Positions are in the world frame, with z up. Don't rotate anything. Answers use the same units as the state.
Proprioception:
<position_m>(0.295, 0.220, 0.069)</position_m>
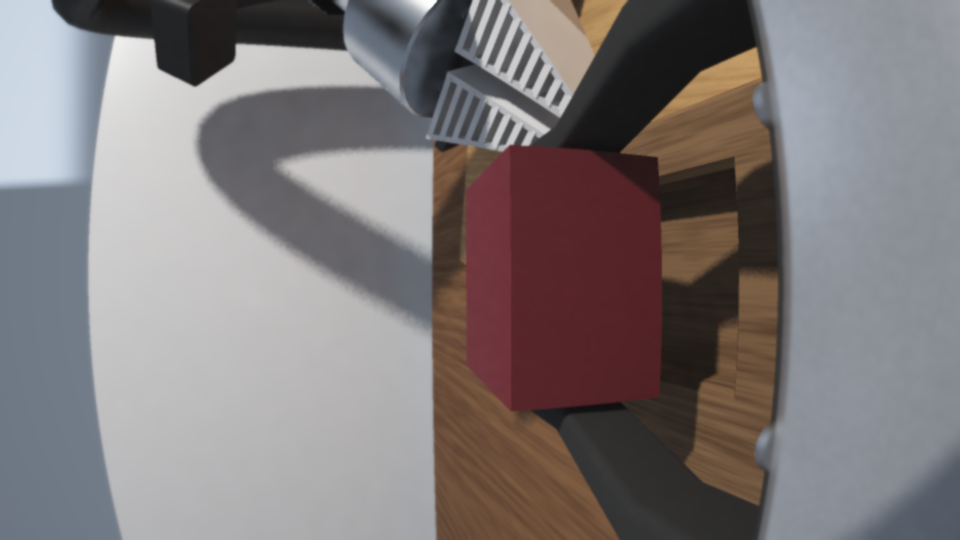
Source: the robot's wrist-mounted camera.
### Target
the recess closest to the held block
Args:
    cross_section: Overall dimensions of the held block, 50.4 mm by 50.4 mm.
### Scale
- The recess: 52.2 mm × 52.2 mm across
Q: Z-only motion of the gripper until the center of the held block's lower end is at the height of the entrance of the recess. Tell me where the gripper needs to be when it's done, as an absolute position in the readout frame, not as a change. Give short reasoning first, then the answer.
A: Now at (0.295, 0.220, 0.069)
Move by (0.000, 0.000, -0.018)
x: 0.295 + 0.000 = 0.295
y: 0.220 + 0.000 = 0.220
z: 0.069 - 0.018 = 0.051
Answer: (0.295, 0.220, 0.051)

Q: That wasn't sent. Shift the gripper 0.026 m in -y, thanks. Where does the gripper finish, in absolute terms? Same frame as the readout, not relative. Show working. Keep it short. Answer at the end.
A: Now at (0.295, 0.220, 0.069)
Move by (0.000, -0.026, 0.000)
x: 0.295 + 0.000 = 0.295
y: 0.220 - 0.026 = 0.194
z: 0.069 + 0.000 = 0.069
Answer: (0.295, 0.194, 0.069)
